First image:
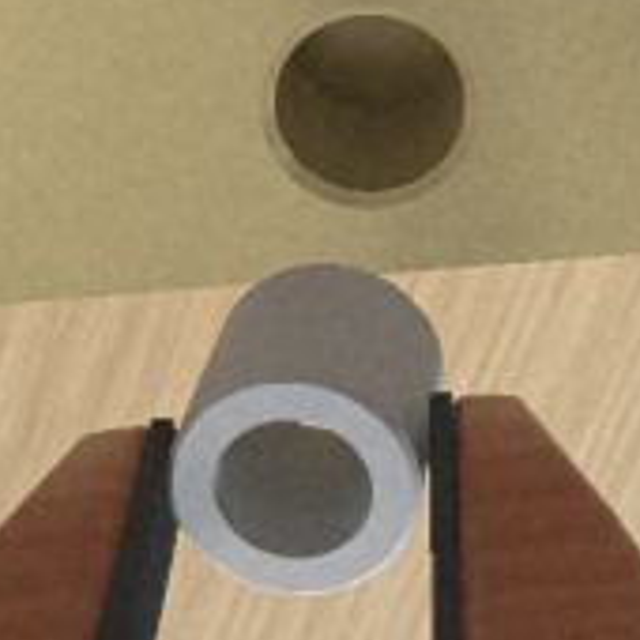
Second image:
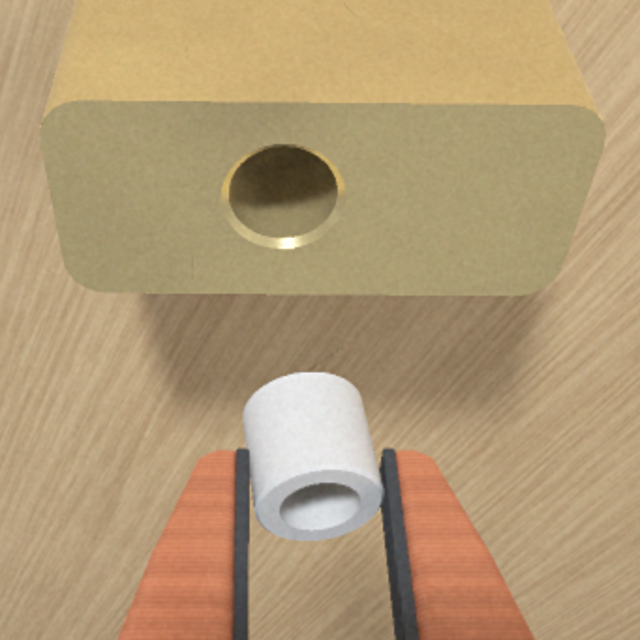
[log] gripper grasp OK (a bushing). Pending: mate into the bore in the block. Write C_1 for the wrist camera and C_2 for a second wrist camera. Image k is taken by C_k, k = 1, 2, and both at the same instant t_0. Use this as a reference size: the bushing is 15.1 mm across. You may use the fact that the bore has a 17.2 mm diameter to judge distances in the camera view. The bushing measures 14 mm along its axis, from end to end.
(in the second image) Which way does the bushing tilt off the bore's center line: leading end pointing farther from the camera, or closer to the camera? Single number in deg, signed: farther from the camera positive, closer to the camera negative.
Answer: -1
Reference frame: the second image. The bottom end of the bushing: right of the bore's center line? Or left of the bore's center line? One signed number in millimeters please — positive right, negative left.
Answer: 1.6
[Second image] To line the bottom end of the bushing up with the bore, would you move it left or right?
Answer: Left
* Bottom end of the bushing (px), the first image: (329, 366)
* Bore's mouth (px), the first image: (369, 109)
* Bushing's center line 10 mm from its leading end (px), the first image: (305, 449)
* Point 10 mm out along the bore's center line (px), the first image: (366, 153)
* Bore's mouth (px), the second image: (283, 198)
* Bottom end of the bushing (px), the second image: (302, 413)
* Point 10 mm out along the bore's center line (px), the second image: (284, 239)
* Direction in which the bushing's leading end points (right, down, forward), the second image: [-0.11, -0.77, 0.63]
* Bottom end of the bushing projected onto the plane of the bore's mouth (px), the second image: (293, 198)
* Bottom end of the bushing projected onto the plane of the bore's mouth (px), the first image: (352, 111)
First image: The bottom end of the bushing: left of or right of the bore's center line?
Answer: Left
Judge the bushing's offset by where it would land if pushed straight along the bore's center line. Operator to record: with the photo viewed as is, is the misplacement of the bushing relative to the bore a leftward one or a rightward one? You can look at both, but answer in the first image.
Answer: Leftward
